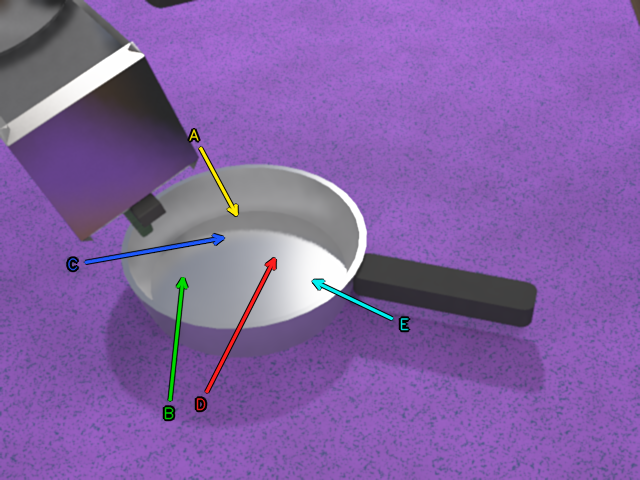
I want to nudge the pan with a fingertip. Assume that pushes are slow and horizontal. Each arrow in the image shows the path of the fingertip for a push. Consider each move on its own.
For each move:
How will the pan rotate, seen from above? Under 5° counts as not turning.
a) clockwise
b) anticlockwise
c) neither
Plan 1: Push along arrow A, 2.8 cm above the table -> c
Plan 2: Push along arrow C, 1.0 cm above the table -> a
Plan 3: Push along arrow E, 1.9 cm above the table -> c
